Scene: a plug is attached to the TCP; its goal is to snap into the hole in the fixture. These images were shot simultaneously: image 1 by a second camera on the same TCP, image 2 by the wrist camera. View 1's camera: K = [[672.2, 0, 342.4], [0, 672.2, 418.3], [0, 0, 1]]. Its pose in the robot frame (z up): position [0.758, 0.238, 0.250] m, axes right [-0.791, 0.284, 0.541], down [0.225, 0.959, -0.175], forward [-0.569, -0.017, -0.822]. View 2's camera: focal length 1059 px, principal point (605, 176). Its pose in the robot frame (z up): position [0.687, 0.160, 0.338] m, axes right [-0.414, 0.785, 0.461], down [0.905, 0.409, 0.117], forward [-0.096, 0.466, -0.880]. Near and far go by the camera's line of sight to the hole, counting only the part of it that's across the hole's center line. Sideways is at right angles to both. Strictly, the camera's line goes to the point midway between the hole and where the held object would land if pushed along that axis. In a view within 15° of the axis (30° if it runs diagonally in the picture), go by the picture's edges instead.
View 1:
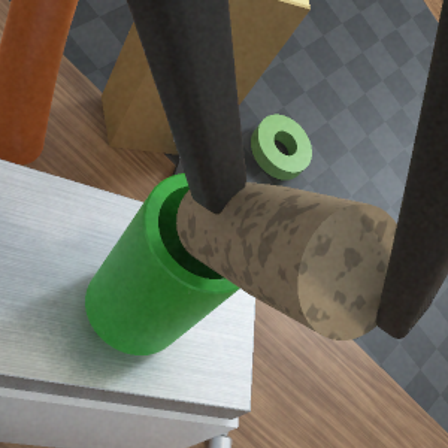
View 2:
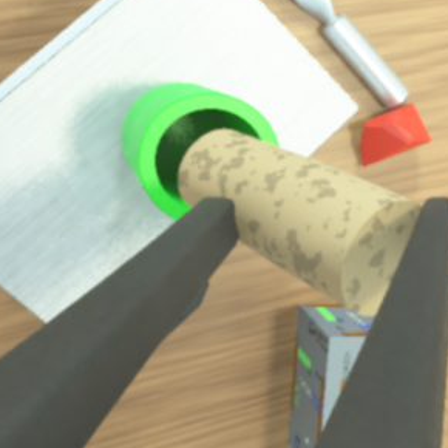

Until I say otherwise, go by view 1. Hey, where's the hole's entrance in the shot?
(206, 232)
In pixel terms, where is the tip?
(214, 221)
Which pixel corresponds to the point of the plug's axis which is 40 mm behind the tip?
(341, 269)
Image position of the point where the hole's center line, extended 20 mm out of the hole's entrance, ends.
(249, 185)
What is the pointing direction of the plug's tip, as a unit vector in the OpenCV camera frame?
[-0.60, -0.38, 0.70]
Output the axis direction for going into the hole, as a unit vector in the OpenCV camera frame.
[-0.54, 0.17, 0.82]
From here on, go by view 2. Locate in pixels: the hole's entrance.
(211, 160)
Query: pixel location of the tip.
(216, 170)
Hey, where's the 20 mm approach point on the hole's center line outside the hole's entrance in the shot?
(227, 173)
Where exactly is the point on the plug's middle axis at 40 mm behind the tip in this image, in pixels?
(374, 251)
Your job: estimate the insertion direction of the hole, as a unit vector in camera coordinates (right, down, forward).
[-0.46, -0.12, 0.88]
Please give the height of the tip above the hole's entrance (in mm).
6.2 mm
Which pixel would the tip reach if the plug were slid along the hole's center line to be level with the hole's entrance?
(211, 166)
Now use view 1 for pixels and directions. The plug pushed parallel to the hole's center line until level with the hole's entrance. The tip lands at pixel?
(202, 234)
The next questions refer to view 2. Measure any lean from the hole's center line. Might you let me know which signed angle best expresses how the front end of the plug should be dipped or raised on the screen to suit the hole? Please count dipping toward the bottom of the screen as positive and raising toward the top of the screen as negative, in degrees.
+15°
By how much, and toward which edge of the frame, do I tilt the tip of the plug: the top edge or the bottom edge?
15° toward the bottom edge
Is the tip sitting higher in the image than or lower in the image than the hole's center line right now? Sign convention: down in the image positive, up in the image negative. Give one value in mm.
1.1
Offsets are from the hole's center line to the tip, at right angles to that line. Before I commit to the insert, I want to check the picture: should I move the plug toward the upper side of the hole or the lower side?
Move it toward the upper side in the picture.
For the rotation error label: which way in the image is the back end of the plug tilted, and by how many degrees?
Right, 29°
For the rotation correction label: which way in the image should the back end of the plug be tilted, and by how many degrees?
Left, 29°
